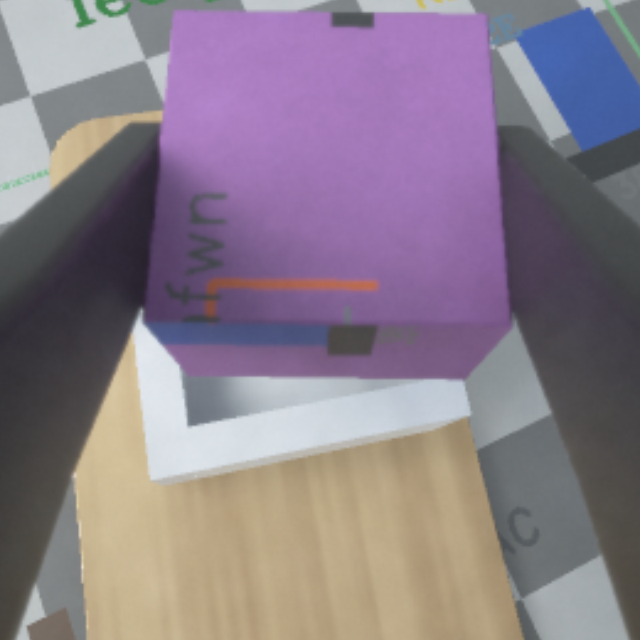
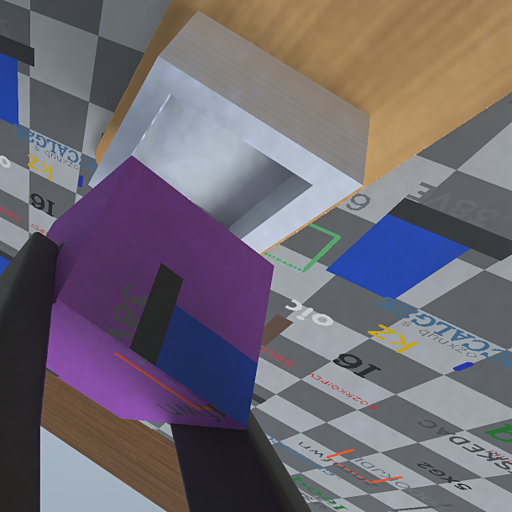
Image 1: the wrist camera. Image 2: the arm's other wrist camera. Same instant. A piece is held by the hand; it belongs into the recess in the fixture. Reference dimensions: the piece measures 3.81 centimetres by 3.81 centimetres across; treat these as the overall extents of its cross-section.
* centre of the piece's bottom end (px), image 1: (327, 246)
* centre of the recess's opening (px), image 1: (286, 287)
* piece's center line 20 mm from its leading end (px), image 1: (328, 196)
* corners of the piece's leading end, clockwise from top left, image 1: (207, 129), (450, 131), (464, 380), (188, 376)
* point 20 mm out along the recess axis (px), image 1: (295, 255)
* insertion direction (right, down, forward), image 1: [-0.10, 0.39, 0.91]
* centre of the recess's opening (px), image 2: (197, 185)
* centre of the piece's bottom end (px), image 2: (150, 239)
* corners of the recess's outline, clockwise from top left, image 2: (169, 93), (313, 185), (218, 256), (112, 184)
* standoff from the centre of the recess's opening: 26.0 mm
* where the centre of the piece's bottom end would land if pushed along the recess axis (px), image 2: (186, 174)
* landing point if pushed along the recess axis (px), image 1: (311, 289)
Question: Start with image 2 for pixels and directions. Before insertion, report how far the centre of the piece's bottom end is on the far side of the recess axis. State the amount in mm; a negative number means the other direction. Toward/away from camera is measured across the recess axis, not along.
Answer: -1.9
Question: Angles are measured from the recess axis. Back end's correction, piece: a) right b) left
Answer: b
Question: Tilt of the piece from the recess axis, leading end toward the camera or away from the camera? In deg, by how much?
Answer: toward, 3°
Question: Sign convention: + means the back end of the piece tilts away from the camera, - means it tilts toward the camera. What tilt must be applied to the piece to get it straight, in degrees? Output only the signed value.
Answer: -3
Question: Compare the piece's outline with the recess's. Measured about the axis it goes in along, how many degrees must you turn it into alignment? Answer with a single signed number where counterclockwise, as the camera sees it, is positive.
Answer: +12 degrees
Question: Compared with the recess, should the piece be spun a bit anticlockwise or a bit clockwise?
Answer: anticlockwise
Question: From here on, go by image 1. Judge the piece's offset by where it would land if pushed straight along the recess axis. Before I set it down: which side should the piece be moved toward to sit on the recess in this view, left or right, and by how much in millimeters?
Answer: Left, 4.4 millimeters
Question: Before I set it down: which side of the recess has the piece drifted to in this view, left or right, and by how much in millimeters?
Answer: Right, 4.4 millimeters
